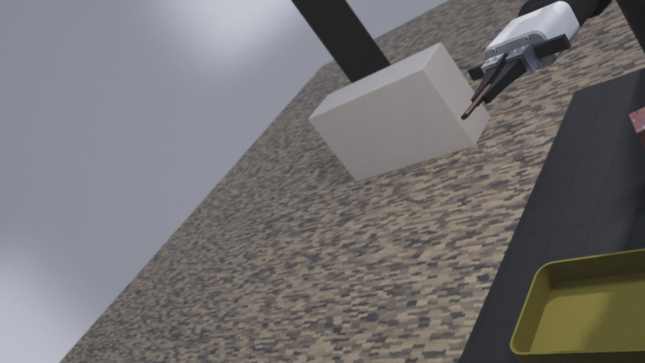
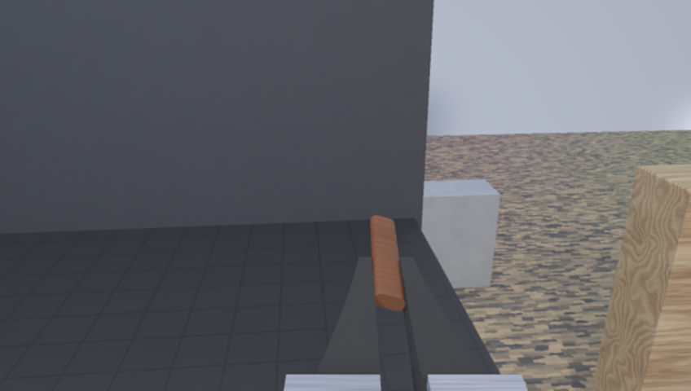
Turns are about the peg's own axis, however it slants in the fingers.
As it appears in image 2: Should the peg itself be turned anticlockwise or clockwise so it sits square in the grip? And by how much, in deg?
17° anticlockwise
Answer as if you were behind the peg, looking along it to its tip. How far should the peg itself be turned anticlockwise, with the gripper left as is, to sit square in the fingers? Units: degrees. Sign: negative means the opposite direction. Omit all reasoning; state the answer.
17
